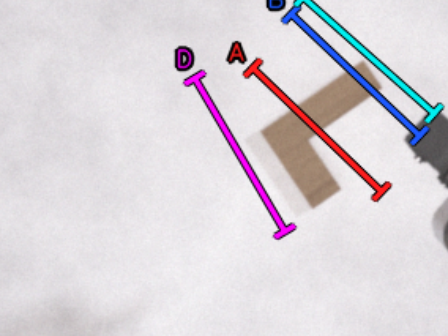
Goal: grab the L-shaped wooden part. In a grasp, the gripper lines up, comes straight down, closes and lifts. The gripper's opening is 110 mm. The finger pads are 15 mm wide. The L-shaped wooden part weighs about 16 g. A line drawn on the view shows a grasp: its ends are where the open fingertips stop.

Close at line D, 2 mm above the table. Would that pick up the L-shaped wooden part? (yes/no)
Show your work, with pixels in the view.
Open fingertips: [194, 78] and [284, 231]
Way in: clear.
Between the pads: nothing. They close 11 mm to the side of it.
Answer: no
